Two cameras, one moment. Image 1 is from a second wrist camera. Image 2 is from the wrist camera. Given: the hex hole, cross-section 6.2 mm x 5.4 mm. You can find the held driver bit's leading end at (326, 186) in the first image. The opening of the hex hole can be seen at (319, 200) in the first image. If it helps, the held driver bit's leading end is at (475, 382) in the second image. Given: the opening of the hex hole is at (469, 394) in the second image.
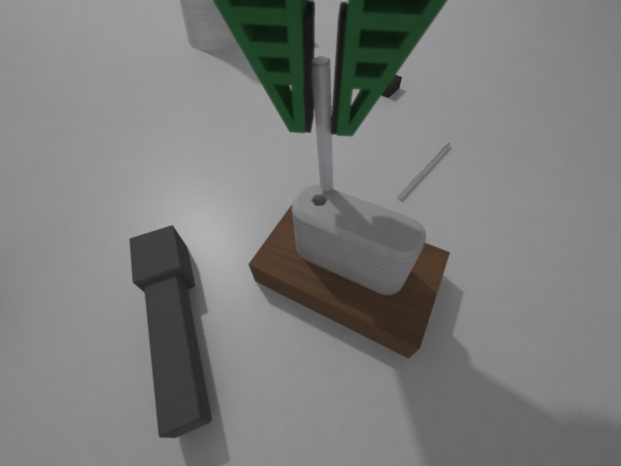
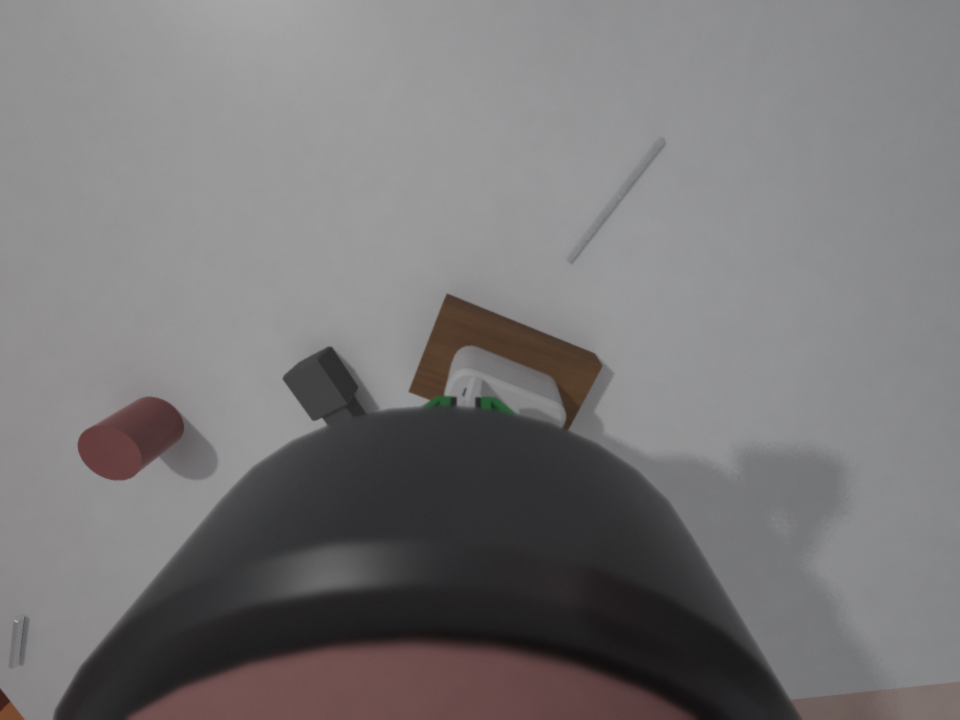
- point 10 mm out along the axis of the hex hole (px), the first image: (319, 180)
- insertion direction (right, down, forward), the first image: [0.02, 0.57, 0.82]
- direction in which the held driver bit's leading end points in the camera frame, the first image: [0.08, 0.58, 0.81]
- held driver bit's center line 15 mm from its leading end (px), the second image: (471, 398)
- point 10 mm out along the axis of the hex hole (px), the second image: (468, 405)
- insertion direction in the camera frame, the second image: [0.03, -0.34, 0.94]
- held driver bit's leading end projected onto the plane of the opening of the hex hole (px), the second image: (475, 380)
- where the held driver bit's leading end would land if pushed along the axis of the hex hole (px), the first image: (326, 189)

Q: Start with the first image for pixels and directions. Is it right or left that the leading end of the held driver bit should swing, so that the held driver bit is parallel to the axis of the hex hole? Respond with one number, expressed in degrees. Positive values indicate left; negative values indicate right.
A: 3.4

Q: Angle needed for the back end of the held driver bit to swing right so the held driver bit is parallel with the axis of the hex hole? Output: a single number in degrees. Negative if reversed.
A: 3.4

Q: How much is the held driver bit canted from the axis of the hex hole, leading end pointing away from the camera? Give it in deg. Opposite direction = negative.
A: -0.6

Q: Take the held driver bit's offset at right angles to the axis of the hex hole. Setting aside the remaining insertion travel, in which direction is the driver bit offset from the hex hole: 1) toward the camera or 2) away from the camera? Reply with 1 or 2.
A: 2

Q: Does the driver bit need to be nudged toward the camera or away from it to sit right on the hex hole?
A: Toward it

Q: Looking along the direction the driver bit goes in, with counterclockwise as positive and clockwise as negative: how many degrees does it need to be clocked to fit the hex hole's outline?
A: -21.7°

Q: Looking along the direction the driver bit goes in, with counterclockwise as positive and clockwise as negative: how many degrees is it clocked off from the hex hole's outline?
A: 21.7°
